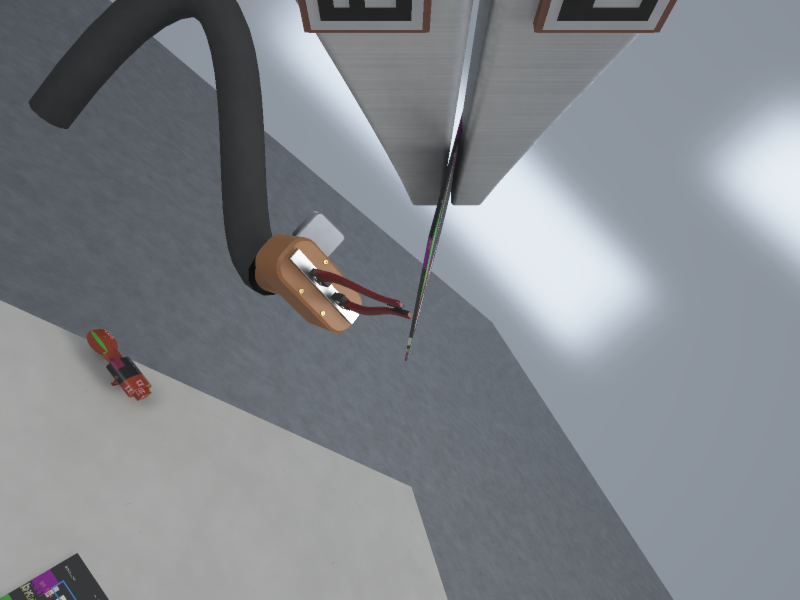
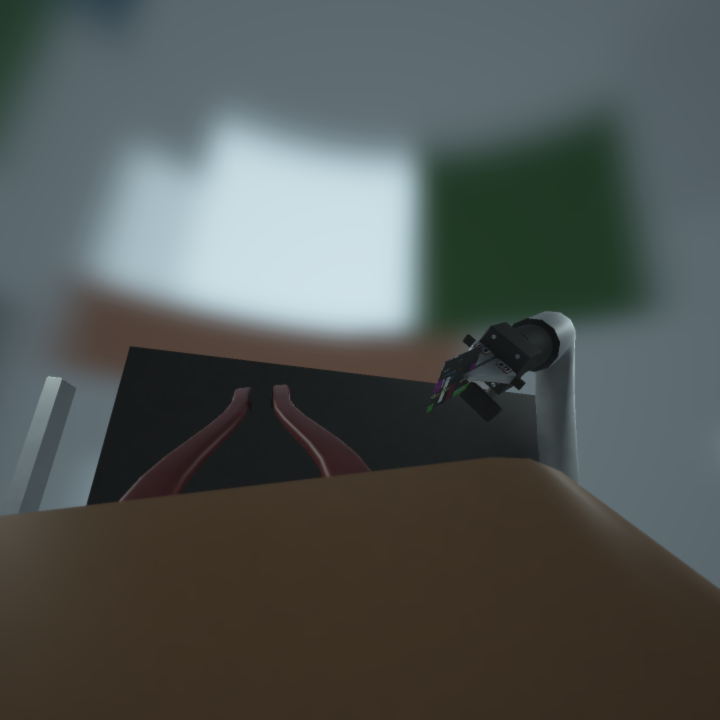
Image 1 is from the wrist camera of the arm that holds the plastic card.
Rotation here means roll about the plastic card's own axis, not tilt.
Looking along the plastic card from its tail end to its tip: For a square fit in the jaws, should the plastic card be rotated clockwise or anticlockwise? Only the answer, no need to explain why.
Anticlockwise
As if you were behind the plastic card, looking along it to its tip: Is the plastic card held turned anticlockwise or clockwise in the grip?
Clockwise
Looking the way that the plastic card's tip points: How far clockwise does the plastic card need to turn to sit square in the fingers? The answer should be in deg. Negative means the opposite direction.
-15
